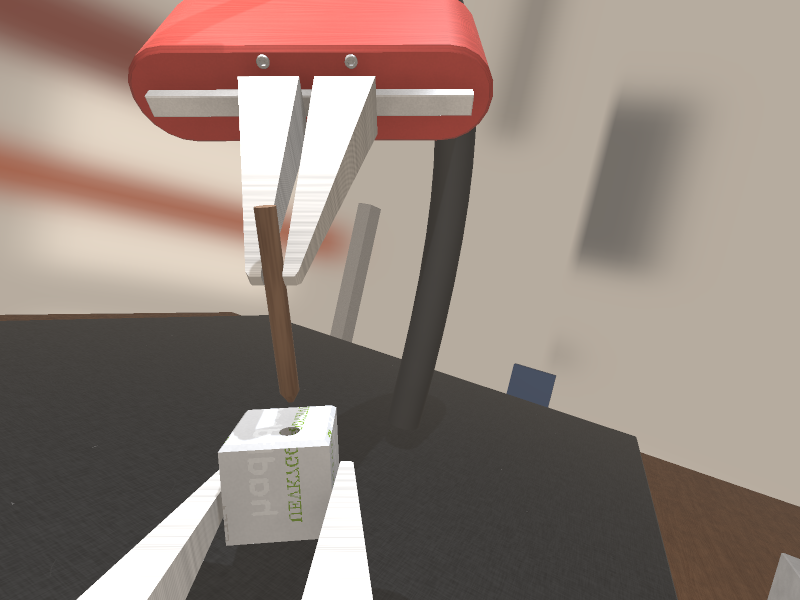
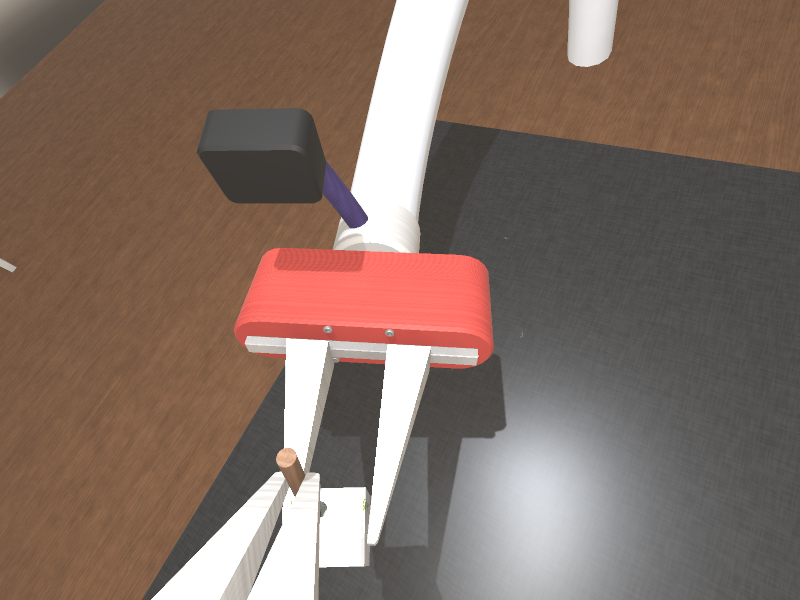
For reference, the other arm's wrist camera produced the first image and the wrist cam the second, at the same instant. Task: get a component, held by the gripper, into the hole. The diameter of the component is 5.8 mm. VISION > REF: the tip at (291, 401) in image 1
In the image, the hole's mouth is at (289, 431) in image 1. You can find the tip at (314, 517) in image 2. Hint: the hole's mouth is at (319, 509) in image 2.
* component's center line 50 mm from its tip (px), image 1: (269, 237)
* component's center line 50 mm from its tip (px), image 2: (291, 468)
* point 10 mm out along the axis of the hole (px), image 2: (315, 506)
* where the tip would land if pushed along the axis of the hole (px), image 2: (318, 519)
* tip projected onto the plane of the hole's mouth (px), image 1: (292, 426)
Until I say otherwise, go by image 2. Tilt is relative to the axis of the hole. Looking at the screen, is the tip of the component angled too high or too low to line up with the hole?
Too low
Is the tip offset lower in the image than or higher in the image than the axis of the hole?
lower
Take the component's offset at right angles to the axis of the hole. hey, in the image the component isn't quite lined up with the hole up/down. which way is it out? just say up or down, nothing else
down
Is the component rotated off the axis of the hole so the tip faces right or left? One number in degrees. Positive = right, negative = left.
-1
